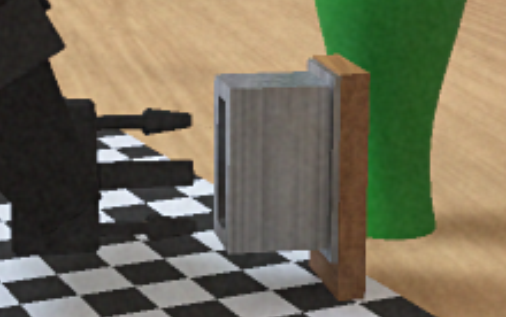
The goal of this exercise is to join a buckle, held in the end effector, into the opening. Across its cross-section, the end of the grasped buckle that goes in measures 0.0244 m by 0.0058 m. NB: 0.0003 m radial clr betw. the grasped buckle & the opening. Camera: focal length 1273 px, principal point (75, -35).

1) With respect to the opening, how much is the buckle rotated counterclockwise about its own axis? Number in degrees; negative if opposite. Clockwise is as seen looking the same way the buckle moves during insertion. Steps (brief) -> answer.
Across its leading end, its midline runs from (188, 114) to (194, 232)
Matched to the opening, that would run from (192, 115) to (190, 229)
So it's rolled about 18° counterclockwise
Answer: 18
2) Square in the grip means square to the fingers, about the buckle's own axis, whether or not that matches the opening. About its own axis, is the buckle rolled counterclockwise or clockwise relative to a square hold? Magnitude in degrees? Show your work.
Across its leading end, its midline runs from (188, 114) to (194, 232)
Square in the fingers, that would run from (192, 116) to (190, 229)
So it's rolled about 19° counterclockwise
Answer: 19 deg counterclockwise
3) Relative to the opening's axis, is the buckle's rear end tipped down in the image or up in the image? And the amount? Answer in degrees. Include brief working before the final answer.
Leading end at (191, 173)
10 mm back along its center line: (138, 174)
If it were straight, that would be at (138, 175)
The difference has a component of 0.7 px up in the image
At about 5.43 px/mm, that's 0.7 / 5.43 = 0.1 mm
Its rear end leans asin(0.1 / 10) = 1° that way, so its leading end points down in the image
Answer: 1 deg up
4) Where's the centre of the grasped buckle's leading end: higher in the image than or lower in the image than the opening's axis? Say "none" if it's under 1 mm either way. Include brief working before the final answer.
Leading end at (191, 173), opening at (221, 162)
Gap along the axis ≈ 6.4 mm
Pushed straight in, it lands at (224, 171)
Its miss has a component of 9.4 px down in the image
Scale that way ≈ 5.35 px/mm
Offset = 9.4 / 5.35 = 1.8 mm
Answer: Lower
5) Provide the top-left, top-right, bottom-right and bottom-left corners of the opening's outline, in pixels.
(218, 94), (225, 102), (224, 231), (217, 220)
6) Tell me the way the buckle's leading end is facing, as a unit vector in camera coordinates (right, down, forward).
[0.99, -0.01, 0.10]
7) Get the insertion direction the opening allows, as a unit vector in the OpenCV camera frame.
[0.99, -0.02, 0.11]
